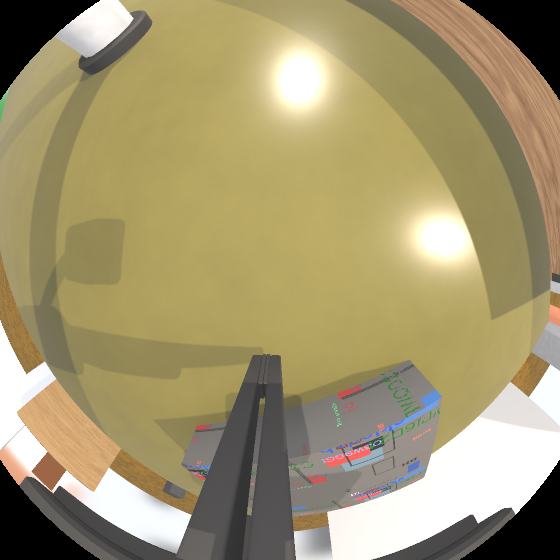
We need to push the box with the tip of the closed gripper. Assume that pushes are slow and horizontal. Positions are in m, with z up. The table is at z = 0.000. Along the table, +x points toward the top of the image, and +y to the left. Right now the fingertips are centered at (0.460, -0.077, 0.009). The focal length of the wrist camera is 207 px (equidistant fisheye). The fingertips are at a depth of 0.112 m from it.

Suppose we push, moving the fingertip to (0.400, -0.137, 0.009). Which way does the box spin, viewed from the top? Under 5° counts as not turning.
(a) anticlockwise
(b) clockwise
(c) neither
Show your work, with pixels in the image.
The push goes from (267, 361) to (350, 421).
In the image, it goes mostly right.
The center of mass is at (328, 472). Projected to the push's height, it's at (326, 461).
The push's line passes above the center of mass.
Pushing right, above the center of mass, turns it clockwise.
Answer: b

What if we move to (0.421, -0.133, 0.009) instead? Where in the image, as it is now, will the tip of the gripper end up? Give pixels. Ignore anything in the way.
(350, 403)
